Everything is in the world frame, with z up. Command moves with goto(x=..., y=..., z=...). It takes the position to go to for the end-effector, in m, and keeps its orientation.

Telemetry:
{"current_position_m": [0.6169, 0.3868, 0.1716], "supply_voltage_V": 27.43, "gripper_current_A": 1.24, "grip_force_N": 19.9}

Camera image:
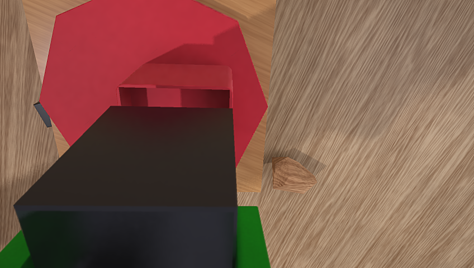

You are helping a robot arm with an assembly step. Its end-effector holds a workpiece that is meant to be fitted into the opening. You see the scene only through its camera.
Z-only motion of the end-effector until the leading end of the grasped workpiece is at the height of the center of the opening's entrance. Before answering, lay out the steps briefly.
Now at [0.6169, 0.3868, 0.1716]
Move by [0.0000, 0.0000, -0.0270]
x: 0.6169 + 0.0000 = 0.6169
y: 0.3868 + 0.0000 = 0.3868
z: 0.1716 - 0.0270 = 0.1446
=> goto(x=0.6169, y=0.3868, z=0.1446)
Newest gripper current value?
1.24 A
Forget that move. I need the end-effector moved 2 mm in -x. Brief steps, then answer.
Now at [0.6169, 0.3868, 0.1716]
Move by [-0.0020, 0.0000, 0.0000]
x: 0.6169 - 0.0020 = 0.6149
y: 0.3868 + 0.0000 = 0.3868
z: 0.1716 + 0.0000 = 0.1716
=> goto(x=0.6149, y=0.3868, z=0.1716)
